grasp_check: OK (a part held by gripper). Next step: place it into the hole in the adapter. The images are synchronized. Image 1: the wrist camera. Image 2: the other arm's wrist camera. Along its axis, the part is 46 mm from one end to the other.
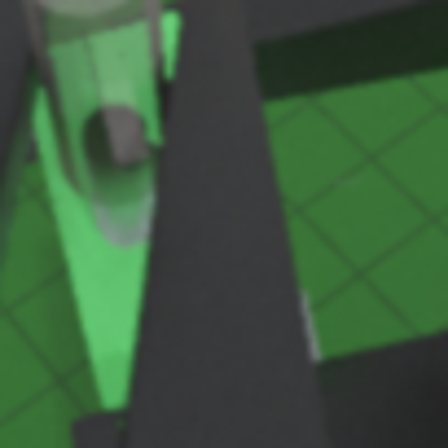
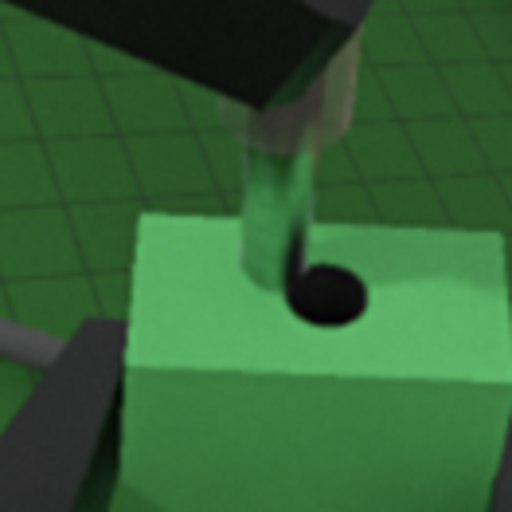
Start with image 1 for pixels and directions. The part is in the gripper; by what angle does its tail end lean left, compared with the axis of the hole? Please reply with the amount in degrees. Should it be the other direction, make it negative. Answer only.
-1

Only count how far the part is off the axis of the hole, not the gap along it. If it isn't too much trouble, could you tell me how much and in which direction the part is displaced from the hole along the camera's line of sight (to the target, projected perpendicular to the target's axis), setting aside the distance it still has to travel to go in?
3.8 mm toward the camera

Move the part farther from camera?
Yes

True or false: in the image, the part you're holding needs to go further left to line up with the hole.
False

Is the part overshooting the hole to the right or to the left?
left

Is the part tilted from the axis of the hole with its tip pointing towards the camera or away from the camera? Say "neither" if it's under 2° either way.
neither

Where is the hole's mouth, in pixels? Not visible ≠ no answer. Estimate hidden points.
(135, 174)

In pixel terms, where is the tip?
(127, 222)

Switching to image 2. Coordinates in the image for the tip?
(272, 271)

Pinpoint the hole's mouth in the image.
(326, 295)

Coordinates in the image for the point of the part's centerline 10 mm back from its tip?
(281, 161)

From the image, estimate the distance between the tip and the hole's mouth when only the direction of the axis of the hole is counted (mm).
0.4

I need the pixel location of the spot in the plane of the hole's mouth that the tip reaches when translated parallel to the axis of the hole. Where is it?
(271, 274)

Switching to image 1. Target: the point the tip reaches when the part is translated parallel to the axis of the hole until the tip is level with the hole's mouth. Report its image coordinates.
(127, 224)

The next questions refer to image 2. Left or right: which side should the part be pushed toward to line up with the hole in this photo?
right

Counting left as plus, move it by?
-3.8 mm

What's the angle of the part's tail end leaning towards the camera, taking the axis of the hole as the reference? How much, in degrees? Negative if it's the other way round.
1
